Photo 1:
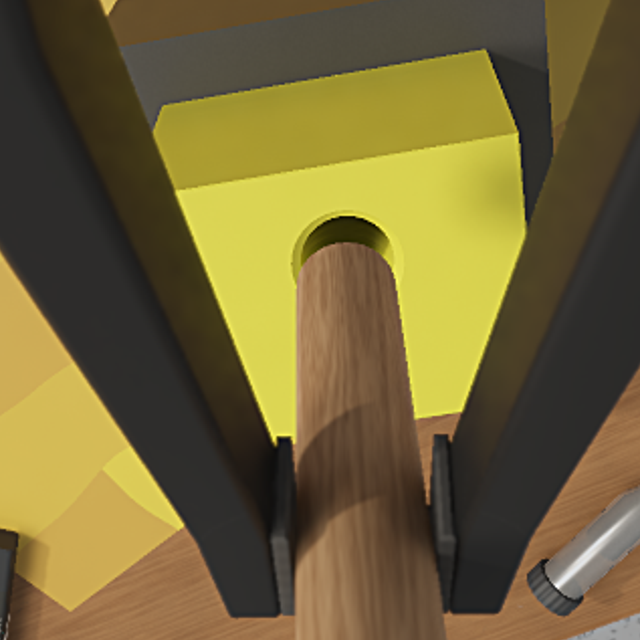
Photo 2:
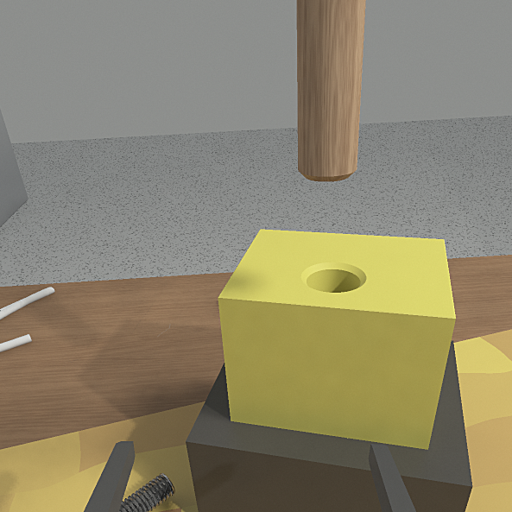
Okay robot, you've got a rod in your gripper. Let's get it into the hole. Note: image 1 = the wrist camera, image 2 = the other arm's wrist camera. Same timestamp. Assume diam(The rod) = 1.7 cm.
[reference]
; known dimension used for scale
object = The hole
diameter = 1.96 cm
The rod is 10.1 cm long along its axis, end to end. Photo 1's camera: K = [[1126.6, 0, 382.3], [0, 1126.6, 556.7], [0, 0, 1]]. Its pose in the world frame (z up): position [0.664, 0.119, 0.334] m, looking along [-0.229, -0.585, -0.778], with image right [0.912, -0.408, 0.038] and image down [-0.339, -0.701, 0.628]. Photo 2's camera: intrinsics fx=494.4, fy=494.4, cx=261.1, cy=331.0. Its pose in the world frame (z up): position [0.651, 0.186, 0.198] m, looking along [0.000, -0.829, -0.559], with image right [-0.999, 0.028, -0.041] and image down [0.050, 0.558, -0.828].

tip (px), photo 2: (327, 175)
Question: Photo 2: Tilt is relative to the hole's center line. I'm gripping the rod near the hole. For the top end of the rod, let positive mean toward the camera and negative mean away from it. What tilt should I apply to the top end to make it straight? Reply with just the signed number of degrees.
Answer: 2
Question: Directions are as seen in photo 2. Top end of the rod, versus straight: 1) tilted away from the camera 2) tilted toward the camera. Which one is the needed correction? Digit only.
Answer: 2
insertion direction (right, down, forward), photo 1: [-0.04, -0.63, 0.78]
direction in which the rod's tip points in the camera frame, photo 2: [0.05, 0.85, 0.53]
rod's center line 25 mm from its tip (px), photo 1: (351, 359)
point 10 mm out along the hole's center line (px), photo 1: (348, 286)
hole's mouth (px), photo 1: (347, 265)
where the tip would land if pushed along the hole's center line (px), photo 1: (343, 194)
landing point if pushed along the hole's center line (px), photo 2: (323, 296)
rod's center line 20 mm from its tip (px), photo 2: (328, 101)
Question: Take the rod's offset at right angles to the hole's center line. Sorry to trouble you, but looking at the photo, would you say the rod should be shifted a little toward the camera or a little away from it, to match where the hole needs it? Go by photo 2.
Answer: away
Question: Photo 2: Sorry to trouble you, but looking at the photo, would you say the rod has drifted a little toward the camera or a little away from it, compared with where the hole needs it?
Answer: toward
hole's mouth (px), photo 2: (333, 276)
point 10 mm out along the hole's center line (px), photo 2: (334, 251)
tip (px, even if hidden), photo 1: (345, 284)
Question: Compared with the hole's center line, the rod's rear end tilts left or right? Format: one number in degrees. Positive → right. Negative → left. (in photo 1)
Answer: 1
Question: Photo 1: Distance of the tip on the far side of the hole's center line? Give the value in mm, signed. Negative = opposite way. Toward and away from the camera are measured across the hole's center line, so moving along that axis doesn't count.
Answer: -15.0
